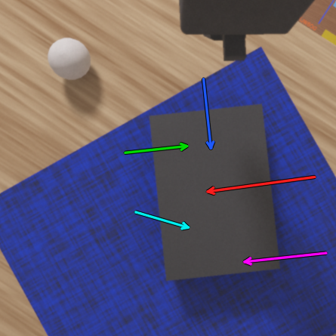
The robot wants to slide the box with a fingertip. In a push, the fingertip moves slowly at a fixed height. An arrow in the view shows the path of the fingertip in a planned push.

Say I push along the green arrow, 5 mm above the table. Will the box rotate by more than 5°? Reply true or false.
true
